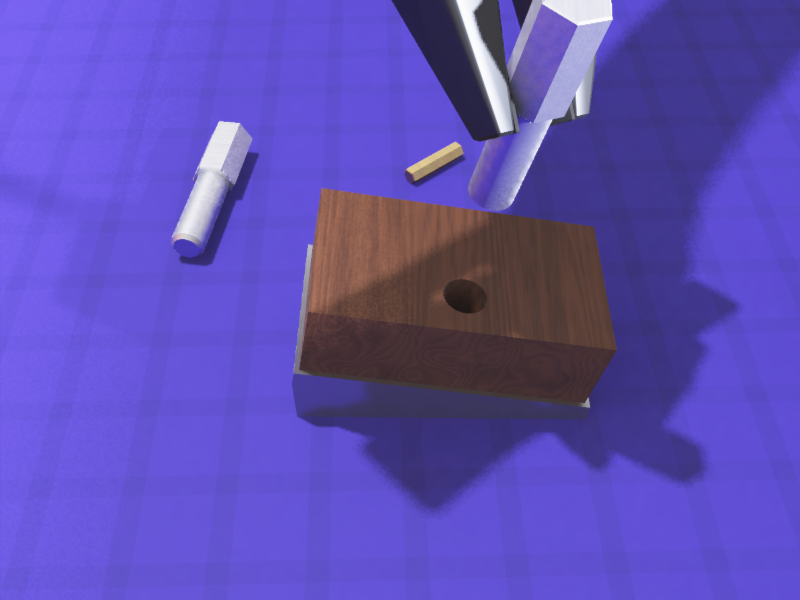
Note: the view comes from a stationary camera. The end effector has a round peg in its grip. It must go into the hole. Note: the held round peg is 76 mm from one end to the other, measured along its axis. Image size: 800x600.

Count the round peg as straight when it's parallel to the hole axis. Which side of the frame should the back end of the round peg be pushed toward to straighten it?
Left
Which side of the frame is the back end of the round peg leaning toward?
Right
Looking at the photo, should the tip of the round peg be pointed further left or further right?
It should be pointed further right.
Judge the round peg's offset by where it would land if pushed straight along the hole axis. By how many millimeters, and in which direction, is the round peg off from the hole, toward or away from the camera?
4.2 mm away from the camera
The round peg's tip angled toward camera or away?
away
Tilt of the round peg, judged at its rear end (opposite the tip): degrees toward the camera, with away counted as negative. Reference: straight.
7°
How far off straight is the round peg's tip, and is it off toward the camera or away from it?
7°, away from the camera
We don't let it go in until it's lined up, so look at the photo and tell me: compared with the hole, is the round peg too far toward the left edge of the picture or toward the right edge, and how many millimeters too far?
Toward the left edge, 3.5 mm
